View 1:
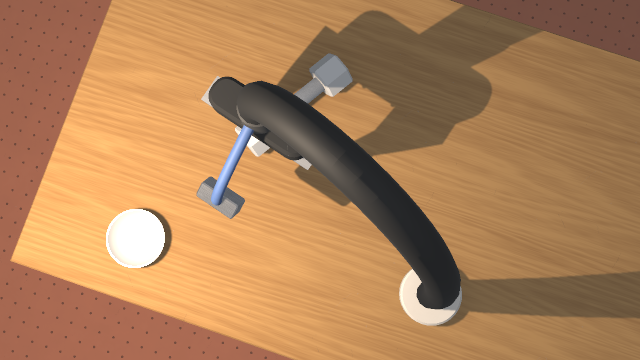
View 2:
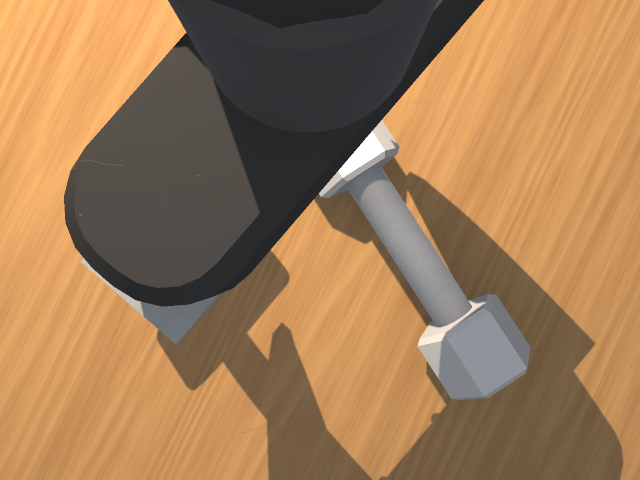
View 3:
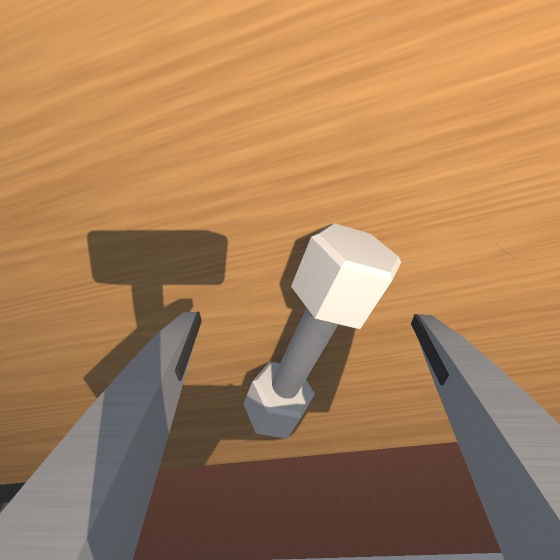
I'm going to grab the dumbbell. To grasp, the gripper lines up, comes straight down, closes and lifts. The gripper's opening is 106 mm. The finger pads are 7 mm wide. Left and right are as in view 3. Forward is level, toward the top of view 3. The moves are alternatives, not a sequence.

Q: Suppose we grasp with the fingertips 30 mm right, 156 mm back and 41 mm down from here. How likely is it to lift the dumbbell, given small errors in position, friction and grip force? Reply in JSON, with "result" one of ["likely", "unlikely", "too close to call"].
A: {"result": "unlikely"}

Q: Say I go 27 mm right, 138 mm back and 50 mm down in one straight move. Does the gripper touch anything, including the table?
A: Yes.

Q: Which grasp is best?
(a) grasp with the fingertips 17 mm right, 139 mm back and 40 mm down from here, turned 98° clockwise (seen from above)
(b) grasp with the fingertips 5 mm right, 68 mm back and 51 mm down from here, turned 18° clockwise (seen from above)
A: (b)

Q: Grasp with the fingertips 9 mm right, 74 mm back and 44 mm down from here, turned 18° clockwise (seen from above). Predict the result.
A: It's held firmly, and lifts cleanly.
